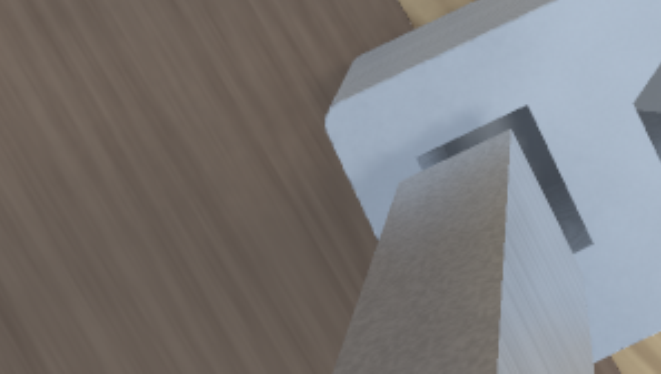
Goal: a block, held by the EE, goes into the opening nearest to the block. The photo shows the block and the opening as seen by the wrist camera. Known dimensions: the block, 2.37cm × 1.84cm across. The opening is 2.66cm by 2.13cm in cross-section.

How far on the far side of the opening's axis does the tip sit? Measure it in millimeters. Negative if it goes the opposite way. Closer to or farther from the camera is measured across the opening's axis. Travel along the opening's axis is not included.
-5.4
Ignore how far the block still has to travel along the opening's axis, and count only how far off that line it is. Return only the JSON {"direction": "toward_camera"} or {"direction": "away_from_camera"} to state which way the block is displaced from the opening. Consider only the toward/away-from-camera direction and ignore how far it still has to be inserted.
{"direction": "toward_camera"}
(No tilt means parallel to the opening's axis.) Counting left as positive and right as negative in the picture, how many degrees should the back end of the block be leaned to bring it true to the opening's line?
-4°
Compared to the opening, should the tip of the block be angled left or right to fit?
Left.
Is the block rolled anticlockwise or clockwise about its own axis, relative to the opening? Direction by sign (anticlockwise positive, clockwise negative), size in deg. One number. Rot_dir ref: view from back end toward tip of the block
+1
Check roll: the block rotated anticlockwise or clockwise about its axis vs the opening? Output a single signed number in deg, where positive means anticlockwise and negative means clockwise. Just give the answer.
+1
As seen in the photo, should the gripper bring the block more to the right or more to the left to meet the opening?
It should bring it more to the right.
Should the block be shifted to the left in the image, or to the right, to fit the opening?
It should be shifted to the right.
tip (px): [490, 226]
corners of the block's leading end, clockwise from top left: [399, 180], [511, 128], [583, 272], [470, 324]
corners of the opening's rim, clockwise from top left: [415, 157], [527, 104], [593, 244], [481, 297]
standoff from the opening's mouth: 25.9 mm
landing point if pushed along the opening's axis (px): [487, 170]
